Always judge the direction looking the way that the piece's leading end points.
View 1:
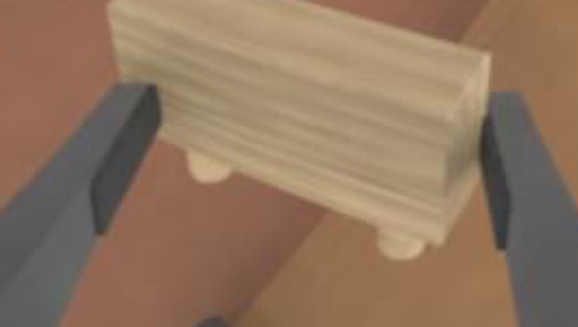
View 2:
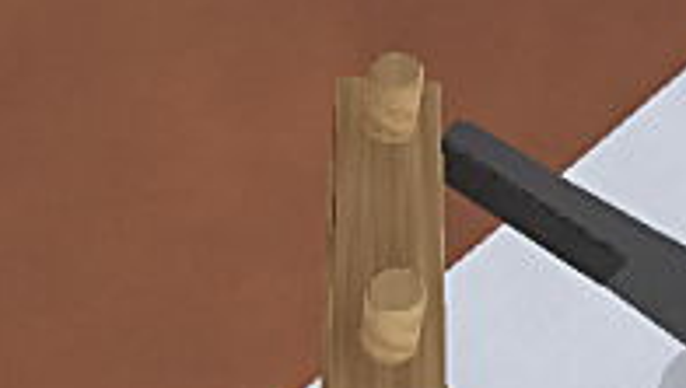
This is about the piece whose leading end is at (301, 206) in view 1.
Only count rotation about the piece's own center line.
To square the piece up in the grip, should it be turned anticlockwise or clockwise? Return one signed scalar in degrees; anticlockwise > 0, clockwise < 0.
26

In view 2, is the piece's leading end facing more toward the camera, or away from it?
Toward
